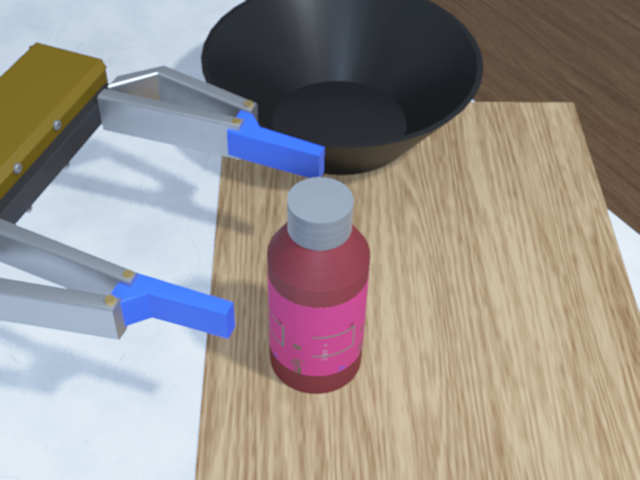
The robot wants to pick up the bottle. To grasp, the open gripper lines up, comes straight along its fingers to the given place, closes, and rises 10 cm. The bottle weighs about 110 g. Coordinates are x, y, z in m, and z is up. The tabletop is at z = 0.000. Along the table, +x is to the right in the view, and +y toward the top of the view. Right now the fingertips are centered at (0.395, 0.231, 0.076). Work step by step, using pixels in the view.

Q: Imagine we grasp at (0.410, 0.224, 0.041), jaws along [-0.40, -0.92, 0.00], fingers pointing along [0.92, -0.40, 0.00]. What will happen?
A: Open fingertips: (267, 376) and (351, 230)
Their height above the table: 0.041 m
Way in: clear.
The fingers overlap it by 0.020 m from their tips.
Width at the pads: 0.045 m
Once gripped, the pads press on it about 10° from head-on.
Weight: about 110 g
Center of mass: (317, 295)
The pads can hold that.
Answer: It's held firmly, and lifts cleanly.
